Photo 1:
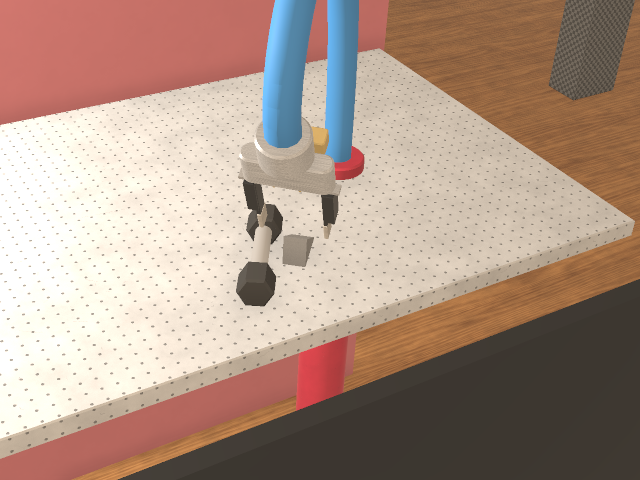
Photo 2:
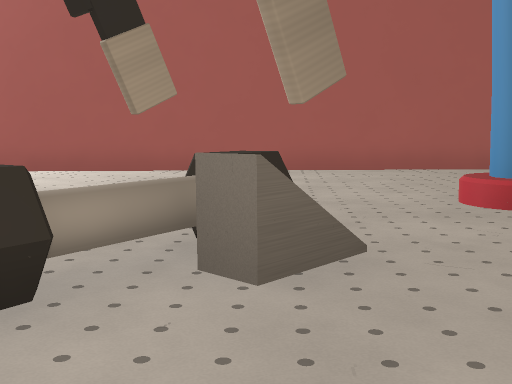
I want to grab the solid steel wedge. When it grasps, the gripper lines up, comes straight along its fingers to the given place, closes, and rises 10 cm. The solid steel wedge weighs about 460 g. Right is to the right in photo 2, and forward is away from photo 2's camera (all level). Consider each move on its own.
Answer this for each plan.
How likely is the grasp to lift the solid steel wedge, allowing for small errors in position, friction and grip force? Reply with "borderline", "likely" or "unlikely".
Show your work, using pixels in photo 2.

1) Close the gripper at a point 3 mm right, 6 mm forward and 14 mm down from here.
Open fingertips: (169, 137) and (319, 137)
Their height above the table: 52 mm
Way in: clear.
Between the pads: nothing. They close 2 mm short of it.
Answer: unlikely

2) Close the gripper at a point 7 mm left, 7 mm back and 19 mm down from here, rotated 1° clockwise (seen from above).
Open fingertips: (142, 150) and (289, 156)
Their height above the table: 47 mm
Way in: clear.
Between the pads: nothing. They close 4 mm short of it.
Answer: unlikely
